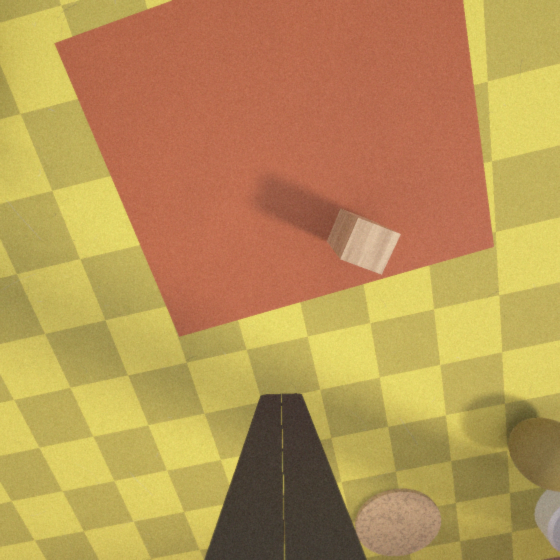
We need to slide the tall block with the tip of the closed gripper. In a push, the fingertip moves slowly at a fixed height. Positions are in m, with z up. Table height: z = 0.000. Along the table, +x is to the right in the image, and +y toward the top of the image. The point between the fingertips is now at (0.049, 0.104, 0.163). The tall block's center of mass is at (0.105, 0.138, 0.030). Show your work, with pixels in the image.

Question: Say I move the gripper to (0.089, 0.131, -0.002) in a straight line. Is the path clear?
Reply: Path of the gripper's tip: (281, 398) to (329, 239)
Height above the table: 0.163 m to -0.002 m
After 0.134 m, a finger hits the tall block at (347, 261).
Answer: No
